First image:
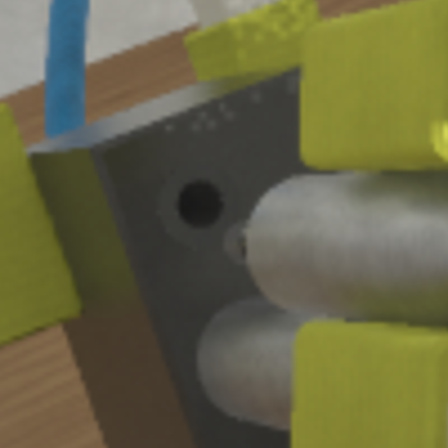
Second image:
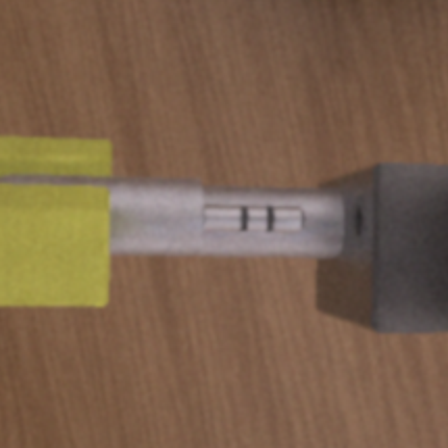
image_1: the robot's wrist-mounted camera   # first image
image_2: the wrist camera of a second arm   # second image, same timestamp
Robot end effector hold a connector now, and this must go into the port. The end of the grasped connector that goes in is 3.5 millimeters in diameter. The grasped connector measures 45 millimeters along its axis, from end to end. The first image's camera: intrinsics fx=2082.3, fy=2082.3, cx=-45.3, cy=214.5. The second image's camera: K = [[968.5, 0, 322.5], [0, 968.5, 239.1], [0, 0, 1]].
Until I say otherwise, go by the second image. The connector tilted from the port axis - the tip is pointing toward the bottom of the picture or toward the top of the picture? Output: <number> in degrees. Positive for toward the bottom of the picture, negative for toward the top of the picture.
0

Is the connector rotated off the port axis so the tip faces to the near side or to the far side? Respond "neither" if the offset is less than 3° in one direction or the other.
neither

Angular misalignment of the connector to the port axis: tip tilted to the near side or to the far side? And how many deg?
0°

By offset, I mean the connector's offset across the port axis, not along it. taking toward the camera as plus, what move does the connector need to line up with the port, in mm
+3.3 mm
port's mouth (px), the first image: [200, 204]
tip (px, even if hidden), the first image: [241, 242]
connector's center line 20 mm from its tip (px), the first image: [344, 245]
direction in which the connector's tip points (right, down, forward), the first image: [-0.23, 0.00, 0.97]
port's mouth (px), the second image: [359, 221]
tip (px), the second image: [303, 219]
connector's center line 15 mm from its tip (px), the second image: [192, 217]
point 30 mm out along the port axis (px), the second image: [131, 216]
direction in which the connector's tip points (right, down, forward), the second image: [0.98, 0.02, 0.21]
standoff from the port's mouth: 7.0 mm
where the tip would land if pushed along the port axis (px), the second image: [353, 220]
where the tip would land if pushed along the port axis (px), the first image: [211, 242]

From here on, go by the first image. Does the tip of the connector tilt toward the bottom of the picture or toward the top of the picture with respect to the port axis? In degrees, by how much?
0°
